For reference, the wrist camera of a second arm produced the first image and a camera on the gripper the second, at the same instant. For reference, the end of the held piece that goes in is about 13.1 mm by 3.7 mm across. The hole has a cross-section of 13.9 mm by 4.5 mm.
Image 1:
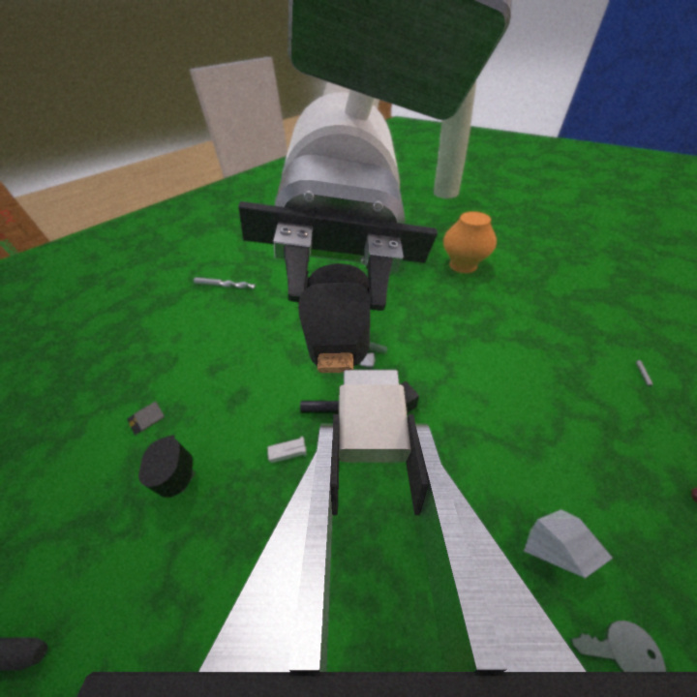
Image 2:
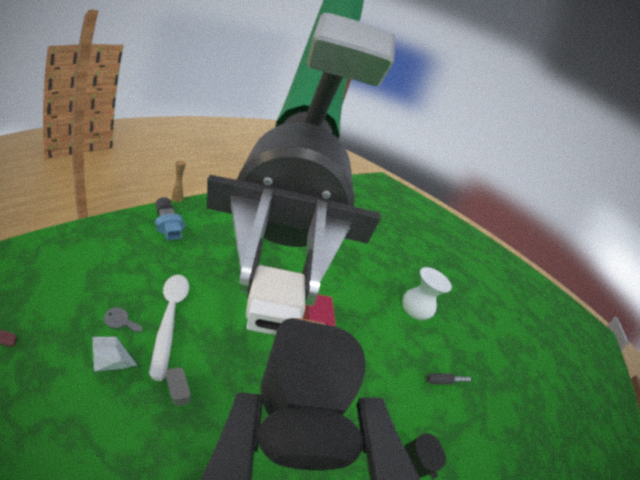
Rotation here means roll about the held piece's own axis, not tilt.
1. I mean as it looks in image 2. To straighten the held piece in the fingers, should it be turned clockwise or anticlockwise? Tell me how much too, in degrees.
11.0° anticlockwise
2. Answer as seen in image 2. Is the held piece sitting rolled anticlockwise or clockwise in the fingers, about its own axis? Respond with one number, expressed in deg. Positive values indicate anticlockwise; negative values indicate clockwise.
-11.0
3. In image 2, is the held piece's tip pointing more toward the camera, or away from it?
Away
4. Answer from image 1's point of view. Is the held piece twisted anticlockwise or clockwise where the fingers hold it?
Anticlockwise
